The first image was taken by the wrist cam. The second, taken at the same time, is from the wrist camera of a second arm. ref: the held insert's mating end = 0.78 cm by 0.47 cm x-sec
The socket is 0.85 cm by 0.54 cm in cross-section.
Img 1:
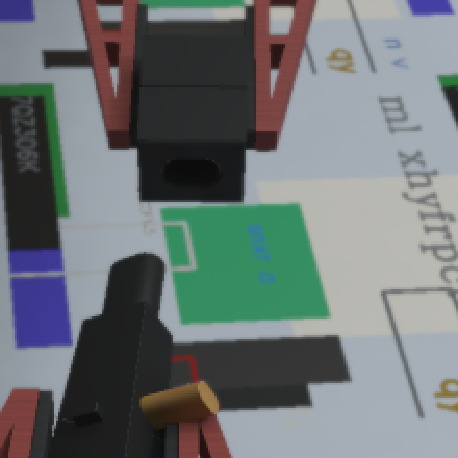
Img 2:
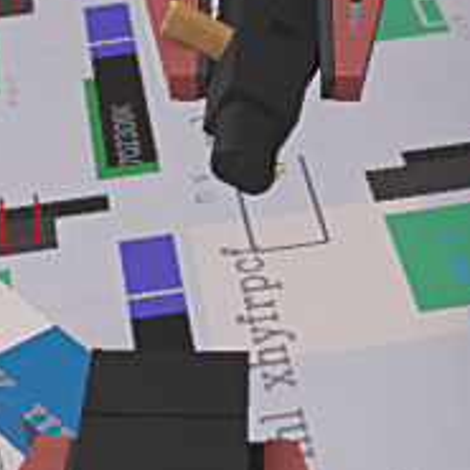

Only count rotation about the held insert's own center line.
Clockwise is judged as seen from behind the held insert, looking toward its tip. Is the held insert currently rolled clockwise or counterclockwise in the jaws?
Counterclockwise
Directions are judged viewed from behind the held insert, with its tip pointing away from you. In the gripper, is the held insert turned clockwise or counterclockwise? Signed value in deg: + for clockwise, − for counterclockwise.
-28
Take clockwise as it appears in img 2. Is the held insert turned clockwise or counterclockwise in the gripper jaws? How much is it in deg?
Clockwise, 28 deg
